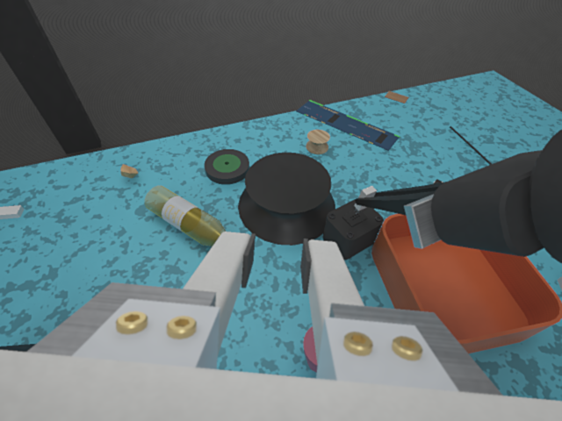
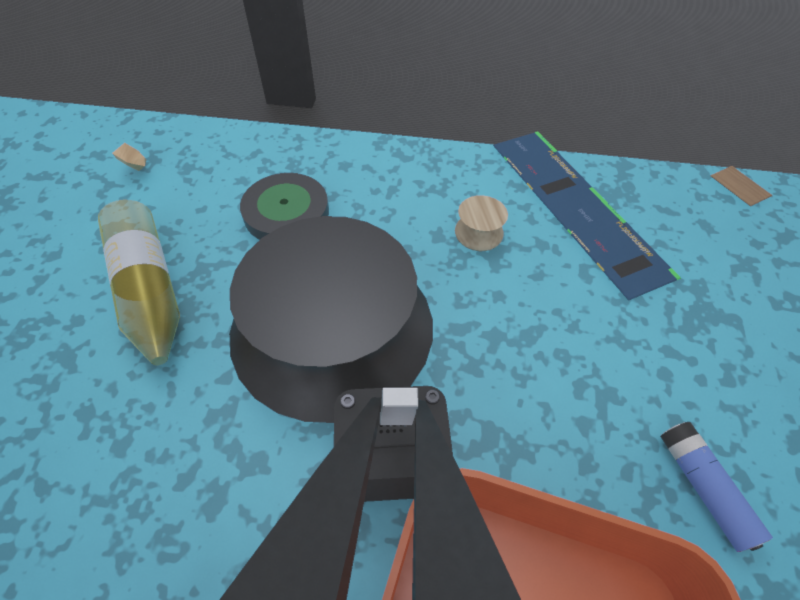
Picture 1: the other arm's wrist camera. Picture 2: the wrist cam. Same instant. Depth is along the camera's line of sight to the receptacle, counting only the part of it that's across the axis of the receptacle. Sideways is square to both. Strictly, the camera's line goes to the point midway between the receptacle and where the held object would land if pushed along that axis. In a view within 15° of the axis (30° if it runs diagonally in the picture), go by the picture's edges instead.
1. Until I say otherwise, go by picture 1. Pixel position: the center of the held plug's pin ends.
[358, 211]
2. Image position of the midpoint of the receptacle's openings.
[355, 216]
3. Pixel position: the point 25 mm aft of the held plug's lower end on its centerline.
[368, 193]
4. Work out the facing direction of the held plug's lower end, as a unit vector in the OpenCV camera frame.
[-0.12, 0.59, 0.80]
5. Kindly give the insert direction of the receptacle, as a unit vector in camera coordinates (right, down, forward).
[-0.03, 0.64, 0.77]
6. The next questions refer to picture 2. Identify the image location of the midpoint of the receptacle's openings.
[391, 427]
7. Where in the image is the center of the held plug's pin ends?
[394, 422]
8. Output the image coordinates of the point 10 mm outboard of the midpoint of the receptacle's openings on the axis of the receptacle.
[391, 417]
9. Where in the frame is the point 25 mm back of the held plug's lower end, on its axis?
[399, 400]
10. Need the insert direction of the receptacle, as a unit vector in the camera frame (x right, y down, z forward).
[-0.01, 0.57, 0.82]
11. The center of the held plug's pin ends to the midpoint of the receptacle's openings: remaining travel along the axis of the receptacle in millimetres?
7.9 mm
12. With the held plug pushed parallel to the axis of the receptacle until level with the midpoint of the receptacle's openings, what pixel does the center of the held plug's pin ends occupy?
[394, 429]
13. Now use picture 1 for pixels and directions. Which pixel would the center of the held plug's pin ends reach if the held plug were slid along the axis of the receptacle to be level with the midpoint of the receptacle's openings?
[356, 216]
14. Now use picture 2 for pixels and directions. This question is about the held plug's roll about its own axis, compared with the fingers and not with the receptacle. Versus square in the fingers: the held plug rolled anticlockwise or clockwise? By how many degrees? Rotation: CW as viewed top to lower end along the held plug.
anticlockwise, 5°
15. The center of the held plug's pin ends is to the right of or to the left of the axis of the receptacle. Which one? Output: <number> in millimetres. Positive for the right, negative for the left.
1.5
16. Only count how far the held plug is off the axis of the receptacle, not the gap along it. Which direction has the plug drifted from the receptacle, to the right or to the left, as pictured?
It has drifted to the right.
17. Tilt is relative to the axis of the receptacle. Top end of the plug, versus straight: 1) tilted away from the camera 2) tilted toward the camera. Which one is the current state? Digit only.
2
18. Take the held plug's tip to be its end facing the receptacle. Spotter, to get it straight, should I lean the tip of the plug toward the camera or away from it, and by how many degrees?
Toward the camera, 5°
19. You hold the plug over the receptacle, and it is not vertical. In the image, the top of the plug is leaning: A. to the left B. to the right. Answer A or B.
B
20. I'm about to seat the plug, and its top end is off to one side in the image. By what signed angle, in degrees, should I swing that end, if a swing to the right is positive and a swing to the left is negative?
-3°
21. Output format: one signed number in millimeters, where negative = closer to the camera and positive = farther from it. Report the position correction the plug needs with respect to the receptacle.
0.8
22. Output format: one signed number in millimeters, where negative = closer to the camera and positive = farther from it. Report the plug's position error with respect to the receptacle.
-0.8
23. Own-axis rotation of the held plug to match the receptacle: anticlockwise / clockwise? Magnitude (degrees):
anticlockwise, 2°
